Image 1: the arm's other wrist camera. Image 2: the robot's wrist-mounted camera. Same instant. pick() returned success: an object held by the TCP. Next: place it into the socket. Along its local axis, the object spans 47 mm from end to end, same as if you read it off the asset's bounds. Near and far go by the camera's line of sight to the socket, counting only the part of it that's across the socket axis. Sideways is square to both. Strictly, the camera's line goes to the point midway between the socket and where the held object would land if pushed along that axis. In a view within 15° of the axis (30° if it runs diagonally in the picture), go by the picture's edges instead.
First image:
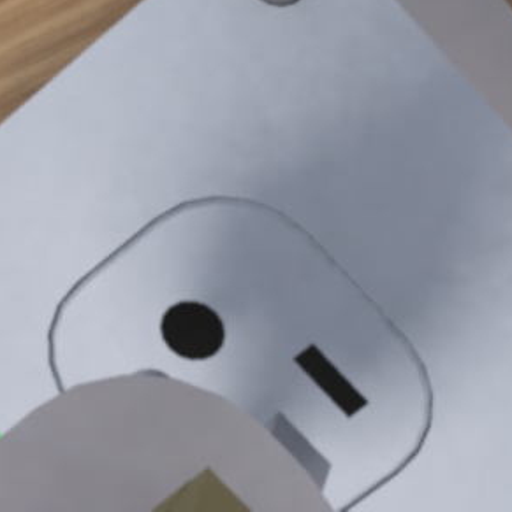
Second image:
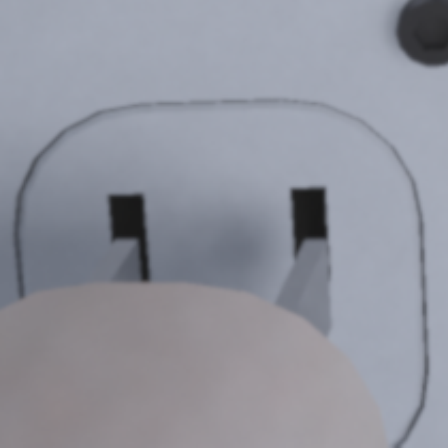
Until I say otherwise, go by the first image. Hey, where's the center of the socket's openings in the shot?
(238, 378)
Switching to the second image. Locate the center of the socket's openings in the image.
(224, 304)
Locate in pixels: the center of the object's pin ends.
(229, 350)
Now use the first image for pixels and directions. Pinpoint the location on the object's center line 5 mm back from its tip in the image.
(185, 474)
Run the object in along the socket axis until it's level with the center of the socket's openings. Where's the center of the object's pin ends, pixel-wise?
(230, 393)
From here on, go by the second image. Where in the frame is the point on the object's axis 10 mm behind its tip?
(189, 429)
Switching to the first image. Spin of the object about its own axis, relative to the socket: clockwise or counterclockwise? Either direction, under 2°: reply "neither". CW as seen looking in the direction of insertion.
neither
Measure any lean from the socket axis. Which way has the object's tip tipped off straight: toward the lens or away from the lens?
Away from the lens, by 5°.
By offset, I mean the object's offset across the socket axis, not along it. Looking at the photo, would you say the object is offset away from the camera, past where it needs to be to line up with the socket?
Yes
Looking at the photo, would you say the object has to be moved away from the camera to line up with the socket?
No
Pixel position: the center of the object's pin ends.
(201, 442)
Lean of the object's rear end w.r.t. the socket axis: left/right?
Right
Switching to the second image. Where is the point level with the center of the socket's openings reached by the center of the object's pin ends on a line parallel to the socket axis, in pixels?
(247, 296)
